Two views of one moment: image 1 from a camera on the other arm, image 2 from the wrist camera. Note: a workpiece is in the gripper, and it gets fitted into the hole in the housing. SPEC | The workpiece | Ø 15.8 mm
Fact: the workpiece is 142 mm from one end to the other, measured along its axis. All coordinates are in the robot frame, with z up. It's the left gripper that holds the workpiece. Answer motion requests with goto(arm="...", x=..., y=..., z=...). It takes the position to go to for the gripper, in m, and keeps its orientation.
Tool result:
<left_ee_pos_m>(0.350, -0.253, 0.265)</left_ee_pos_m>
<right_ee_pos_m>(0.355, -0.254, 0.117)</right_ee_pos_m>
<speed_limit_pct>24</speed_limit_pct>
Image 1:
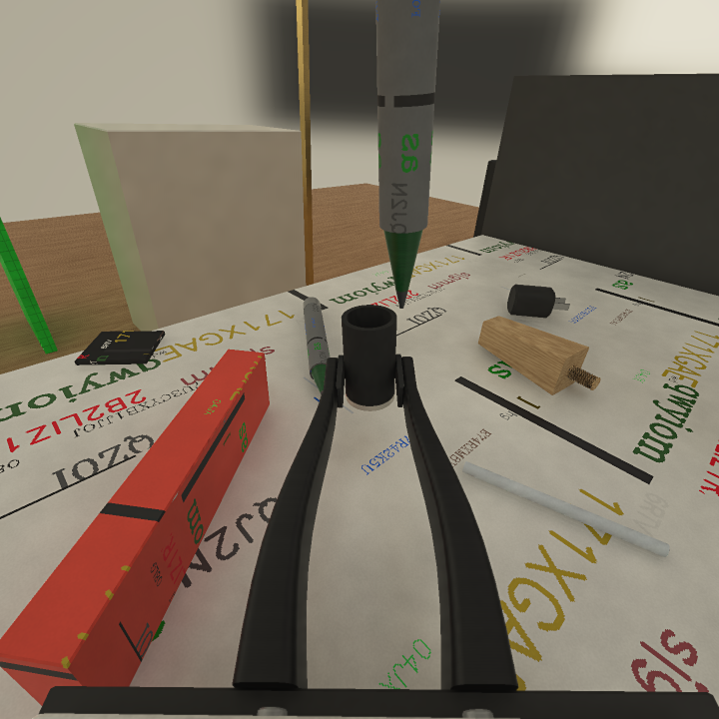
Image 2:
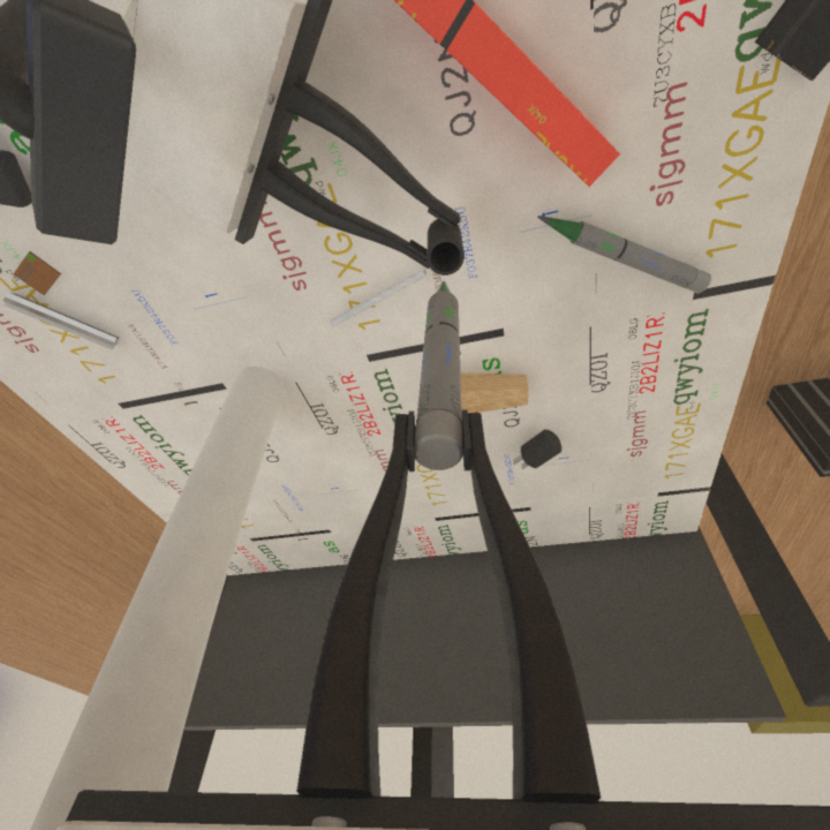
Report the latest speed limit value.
24%
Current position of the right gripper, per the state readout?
(0.355, -0.254, 0.117)
